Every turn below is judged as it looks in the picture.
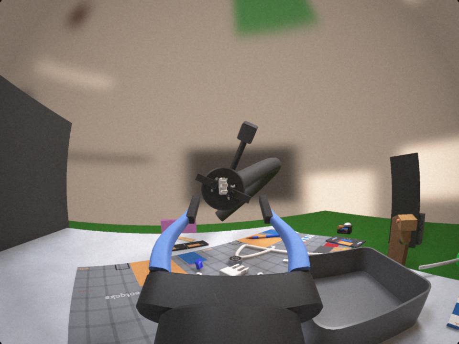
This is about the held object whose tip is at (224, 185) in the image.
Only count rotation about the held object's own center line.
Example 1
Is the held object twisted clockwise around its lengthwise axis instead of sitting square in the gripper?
No
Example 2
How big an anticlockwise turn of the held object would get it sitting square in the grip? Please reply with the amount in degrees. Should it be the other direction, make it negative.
-26.2
